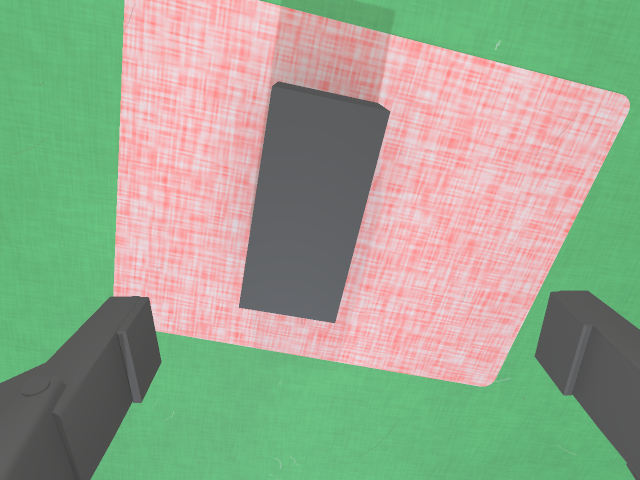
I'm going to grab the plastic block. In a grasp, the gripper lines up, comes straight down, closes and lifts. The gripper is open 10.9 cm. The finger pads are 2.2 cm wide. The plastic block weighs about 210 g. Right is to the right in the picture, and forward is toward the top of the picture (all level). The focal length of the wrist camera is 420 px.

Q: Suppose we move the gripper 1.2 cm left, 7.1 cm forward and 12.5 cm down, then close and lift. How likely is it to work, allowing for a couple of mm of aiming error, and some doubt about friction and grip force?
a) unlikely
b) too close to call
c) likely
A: a

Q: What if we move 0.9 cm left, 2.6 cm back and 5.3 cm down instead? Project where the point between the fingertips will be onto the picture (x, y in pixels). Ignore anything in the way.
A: (316, 305)

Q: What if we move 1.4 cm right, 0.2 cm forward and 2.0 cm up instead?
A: (415, 369)

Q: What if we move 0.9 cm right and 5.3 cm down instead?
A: (361, 248)

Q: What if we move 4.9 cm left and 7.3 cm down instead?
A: (225, 230)
